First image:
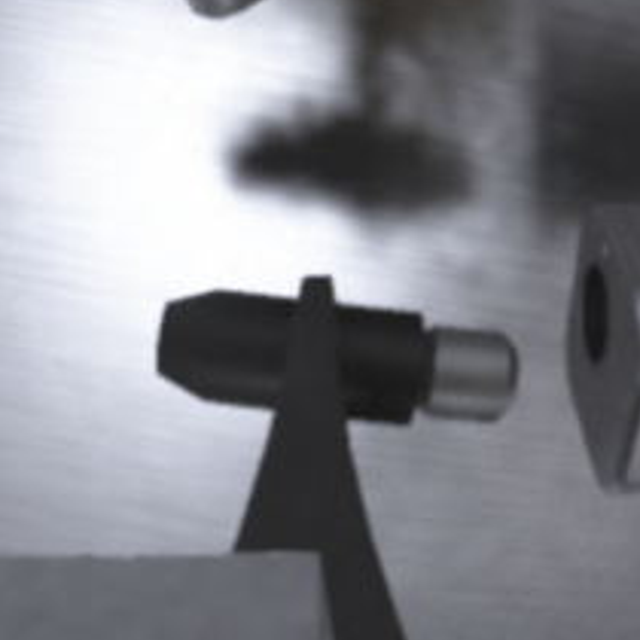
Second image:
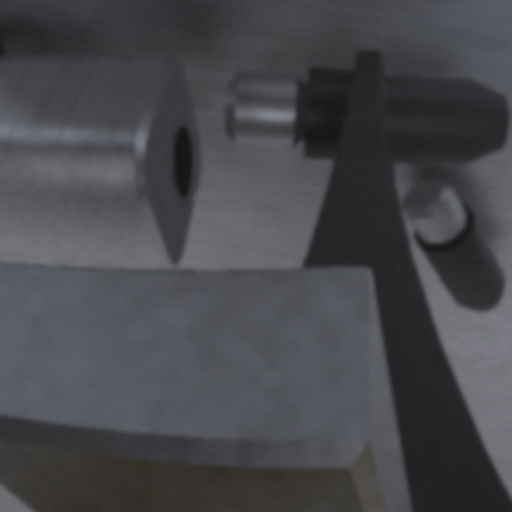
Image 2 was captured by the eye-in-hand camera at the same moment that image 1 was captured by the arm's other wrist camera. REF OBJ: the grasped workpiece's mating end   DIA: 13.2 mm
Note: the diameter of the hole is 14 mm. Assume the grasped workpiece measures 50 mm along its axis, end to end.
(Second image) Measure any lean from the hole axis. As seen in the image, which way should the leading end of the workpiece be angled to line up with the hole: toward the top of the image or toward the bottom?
bottom
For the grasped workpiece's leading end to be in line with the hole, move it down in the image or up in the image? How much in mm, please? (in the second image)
10.0 mm down
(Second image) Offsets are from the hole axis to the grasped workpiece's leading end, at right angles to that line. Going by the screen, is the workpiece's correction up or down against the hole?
The correction is down on the screen.
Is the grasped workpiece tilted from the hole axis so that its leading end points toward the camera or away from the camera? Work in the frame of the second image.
Toward
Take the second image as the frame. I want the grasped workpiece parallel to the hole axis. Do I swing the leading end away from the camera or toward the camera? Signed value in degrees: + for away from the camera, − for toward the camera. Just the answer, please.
6
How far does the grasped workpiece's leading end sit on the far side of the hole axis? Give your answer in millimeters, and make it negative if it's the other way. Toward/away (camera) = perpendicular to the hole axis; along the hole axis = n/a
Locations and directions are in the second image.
-7.1
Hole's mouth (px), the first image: (594, 313)
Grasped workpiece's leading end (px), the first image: (510, 379)
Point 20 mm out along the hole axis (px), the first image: (449, 317)
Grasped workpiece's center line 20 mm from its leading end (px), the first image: (372, 364)
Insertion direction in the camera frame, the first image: [1.00, -0.01, -0.03]
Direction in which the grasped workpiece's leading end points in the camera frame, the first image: [0.99, 0.12, 0.01]
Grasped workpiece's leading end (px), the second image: (227, 107)
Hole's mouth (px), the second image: (183, 161)
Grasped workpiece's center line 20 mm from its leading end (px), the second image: (339, 114)
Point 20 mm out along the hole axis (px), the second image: (287, 161)
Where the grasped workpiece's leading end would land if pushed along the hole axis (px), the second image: (172, 107)
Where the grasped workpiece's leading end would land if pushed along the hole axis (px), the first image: (580, 377)
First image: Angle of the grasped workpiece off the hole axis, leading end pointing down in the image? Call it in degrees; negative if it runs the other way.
7
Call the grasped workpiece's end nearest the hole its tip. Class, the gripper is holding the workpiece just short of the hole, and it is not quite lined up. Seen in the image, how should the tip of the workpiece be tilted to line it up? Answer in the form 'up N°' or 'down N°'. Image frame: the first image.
up 7°
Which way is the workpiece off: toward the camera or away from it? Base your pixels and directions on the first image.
Away from the camera, 8.6 mm.
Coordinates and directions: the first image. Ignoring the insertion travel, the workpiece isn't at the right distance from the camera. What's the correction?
Bring it closer to the camera.
